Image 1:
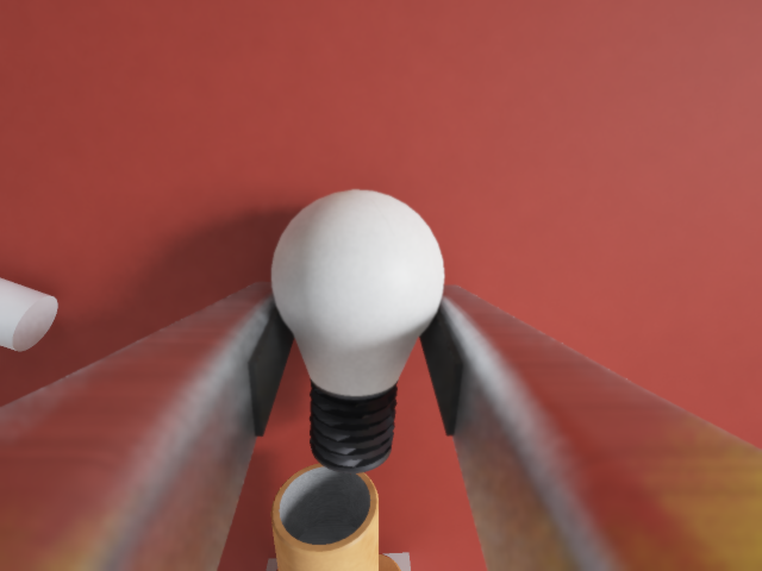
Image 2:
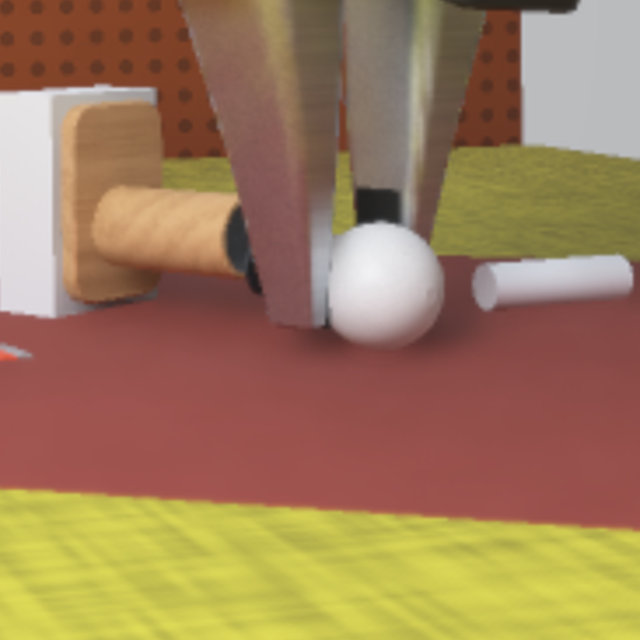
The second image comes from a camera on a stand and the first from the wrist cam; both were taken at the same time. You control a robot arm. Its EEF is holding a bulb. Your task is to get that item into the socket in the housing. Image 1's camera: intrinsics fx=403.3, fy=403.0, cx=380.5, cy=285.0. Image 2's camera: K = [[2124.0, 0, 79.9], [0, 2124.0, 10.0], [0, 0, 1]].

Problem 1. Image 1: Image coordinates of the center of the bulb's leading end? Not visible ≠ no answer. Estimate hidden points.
[351, 445]
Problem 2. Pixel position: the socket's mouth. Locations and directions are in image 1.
[325, 501]
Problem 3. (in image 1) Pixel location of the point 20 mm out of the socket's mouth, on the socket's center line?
[320, 420]
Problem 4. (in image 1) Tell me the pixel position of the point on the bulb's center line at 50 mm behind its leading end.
[362, 193]
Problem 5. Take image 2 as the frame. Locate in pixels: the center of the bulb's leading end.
[265, 262]
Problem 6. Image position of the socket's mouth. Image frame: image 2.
[248, 237]
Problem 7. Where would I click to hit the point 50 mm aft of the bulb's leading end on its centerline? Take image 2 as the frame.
[430, 296]
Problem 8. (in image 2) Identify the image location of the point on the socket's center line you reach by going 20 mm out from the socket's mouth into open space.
[312, 243]
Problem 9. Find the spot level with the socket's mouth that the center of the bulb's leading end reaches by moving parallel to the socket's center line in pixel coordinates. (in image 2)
[235, 259]
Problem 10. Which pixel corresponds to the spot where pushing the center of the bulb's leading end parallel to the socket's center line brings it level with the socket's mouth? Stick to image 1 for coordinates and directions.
[352, 480]
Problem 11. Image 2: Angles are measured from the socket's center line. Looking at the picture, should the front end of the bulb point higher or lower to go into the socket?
lower
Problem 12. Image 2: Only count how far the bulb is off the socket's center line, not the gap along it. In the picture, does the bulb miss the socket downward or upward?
It misses downward in the picture.
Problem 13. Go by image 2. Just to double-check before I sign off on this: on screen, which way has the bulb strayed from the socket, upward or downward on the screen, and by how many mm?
Downward, 5.7 mm
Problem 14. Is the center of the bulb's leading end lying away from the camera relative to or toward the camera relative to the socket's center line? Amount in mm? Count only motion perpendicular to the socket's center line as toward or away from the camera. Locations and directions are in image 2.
Toward, 4.4 mm
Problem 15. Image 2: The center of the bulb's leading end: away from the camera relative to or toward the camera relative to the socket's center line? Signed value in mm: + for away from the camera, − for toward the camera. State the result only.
-4.4
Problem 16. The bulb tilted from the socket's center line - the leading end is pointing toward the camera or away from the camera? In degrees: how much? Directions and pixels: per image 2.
Away, 3 degrees
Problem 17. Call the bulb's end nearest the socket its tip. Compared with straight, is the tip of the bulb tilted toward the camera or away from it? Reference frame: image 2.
The tip is tilted 3° away from the camera.
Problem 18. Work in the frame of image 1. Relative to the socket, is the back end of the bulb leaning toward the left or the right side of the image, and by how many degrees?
Toward the right side, 4 degrees
